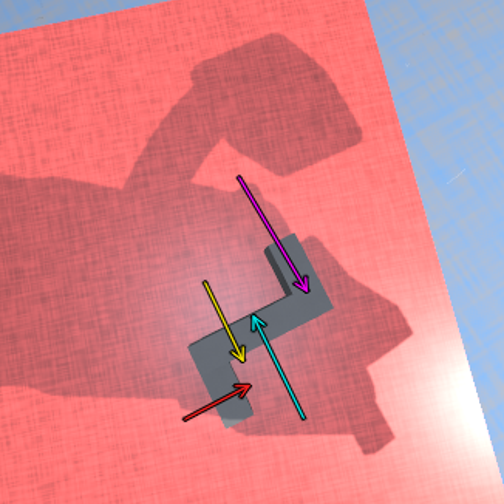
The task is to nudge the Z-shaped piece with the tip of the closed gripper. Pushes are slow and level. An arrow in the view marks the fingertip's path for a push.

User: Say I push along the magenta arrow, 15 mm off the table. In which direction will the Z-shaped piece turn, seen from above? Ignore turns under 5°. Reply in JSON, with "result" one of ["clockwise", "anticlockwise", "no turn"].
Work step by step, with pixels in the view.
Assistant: The push goes from [239, 177] to [306, 290].
In the view, it goes mostly down.
The center of mass is at [259, 326].
The push's line passes right of the center of mass.
Pushing down, right of the center of mass, turns it clockwise.
Answer: {"result": "clockwise"}
